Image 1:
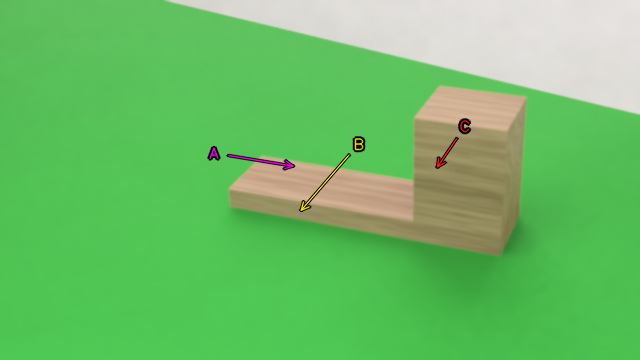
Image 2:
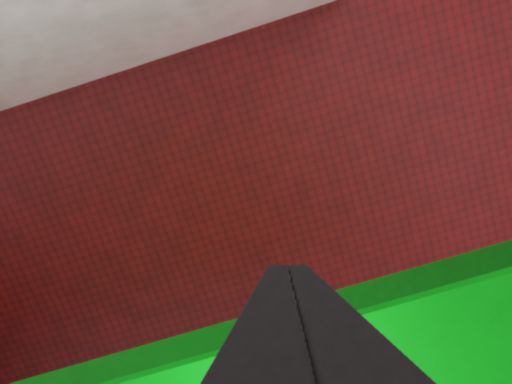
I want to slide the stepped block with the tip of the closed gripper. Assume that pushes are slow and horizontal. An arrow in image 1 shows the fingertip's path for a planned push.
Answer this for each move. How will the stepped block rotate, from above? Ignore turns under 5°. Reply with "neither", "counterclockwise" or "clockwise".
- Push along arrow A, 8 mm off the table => neither
